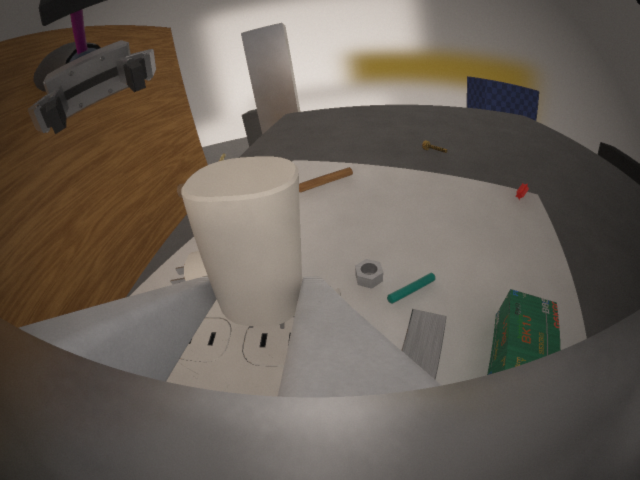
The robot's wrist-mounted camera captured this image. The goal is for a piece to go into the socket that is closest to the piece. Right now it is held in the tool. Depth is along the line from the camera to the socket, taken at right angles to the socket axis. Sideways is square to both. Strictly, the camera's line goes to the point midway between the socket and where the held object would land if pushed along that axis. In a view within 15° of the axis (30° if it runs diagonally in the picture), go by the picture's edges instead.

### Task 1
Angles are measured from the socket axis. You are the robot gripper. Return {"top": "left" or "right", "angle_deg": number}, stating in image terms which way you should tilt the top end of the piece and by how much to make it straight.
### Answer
{"top": "left", "angle_deg": 8}

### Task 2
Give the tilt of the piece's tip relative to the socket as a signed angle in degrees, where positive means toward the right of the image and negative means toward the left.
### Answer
-8°

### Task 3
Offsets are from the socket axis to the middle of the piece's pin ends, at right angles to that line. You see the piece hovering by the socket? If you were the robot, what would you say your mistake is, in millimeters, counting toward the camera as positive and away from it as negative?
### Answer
-3.3 mm

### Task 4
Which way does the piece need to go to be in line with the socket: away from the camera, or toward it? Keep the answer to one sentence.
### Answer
It needs to go toward the camera.
